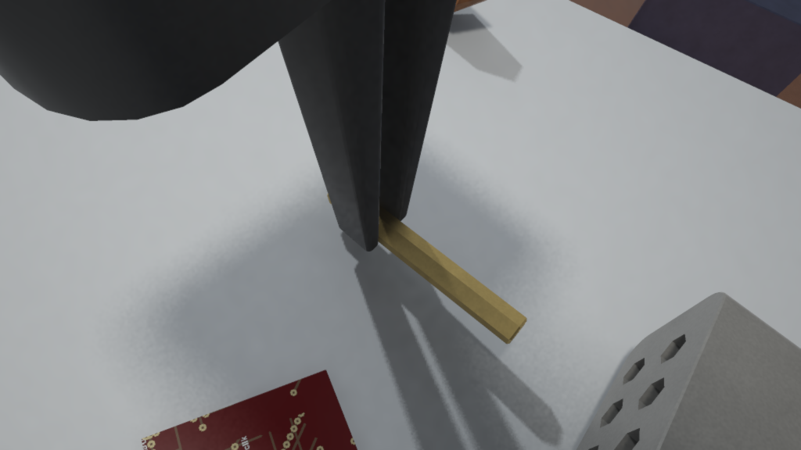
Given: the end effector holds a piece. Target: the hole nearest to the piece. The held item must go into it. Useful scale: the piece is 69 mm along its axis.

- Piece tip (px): (518, 332)
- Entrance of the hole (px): (611, 413)
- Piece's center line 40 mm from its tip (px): (405, 244)
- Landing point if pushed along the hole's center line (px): (612, 411)

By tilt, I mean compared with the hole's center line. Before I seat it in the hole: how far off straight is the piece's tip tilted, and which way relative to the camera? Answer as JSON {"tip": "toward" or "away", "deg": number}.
{"tip": "toward", "deg": 6}

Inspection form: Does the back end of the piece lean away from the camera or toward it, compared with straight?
The back end leans 6° away from the camera.

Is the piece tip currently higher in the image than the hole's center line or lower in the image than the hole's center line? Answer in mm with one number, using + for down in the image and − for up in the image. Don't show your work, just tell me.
-0.5

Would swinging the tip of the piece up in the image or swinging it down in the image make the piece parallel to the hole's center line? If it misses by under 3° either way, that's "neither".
neither

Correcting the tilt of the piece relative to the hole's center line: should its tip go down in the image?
Yes

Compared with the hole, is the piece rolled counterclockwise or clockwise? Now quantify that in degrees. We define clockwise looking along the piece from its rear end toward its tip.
Clockwise, 16°

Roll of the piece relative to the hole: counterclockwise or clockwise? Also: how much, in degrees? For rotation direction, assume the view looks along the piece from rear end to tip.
Clockwise, 16°
